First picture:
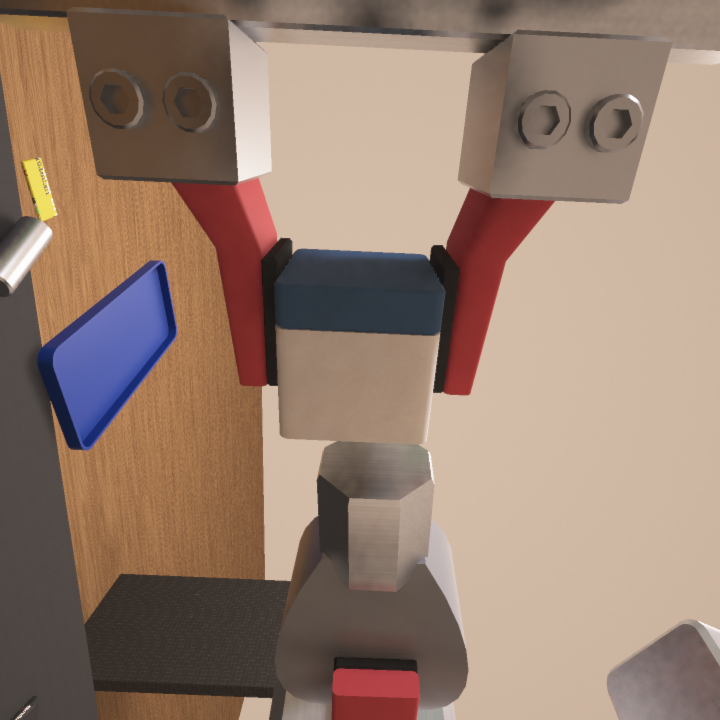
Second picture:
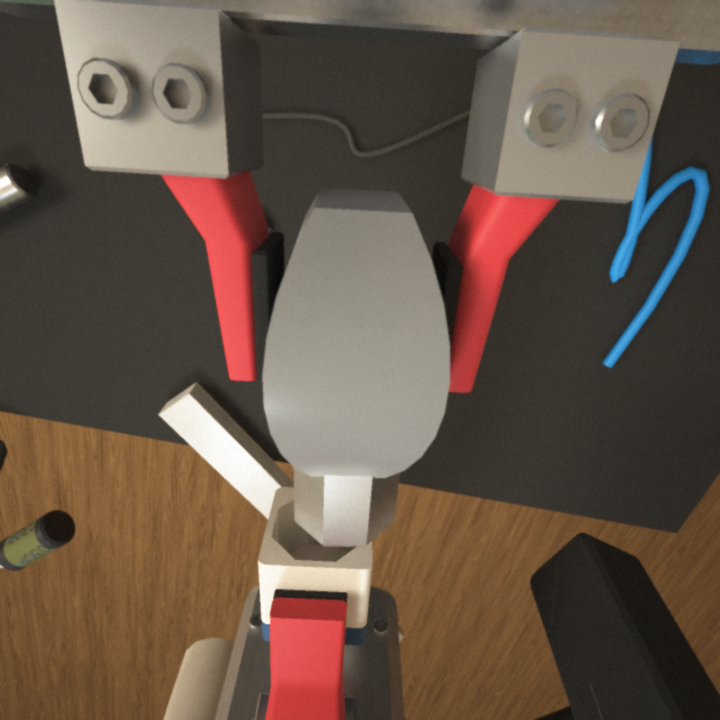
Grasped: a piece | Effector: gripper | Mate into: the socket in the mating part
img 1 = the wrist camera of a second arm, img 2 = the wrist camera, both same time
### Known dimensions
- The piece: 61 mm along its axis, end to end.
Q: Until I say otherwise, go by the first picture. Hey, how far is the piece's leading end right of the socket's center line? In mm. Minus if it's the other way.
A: 4.2
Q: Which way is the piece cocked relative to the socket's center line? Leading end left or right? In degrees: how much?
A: 2° left
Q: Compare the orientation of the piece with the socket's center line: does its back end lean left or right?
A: Right
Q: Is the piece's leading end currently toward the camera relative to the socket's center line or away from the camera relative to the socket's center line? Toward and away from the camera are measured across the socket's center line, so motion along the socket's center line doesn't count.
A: Toward
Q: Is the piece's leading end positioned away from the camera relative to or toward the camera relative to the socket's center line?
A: Toward
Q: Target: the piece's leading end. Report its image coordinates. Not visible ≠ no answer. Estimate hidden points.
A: (375, 462)
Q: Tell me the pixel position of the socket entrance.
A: (354, 403)
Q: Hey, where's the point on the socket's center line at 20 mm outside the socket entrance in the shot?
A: (350, 493)
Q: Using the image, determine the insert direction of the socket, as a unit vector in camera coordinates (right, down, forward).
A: [0.04, -0.90, -0.43]
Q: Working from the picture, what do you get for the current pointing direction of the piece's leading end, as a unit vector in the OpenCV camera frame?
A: [0.00, -0.90, -0.43]
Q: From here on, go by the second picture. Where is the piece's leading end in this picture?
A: (344, 509)
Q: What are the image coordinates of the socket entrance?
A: (319, 524)
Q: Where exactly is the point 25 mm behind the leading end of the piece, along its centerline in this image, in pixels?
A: (349, 407)
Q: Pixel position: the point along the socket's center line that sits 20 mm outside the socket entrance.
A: (321, 449)
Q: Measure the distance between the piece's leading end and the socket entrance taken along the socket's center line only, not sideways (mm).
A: 8.4
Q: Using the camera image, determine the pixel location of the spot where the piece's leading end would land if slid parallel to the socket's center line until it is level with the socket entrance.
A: (342, 539)
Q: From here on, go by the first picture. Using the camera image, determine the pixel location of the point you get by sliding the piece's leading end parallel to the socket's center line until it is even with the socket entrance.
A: (378, 420)
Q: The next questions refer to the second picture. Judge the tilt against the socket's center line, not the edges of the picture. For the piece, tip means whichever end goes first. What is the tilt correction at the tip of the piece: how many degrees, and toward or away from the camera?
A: 2° toward the camera
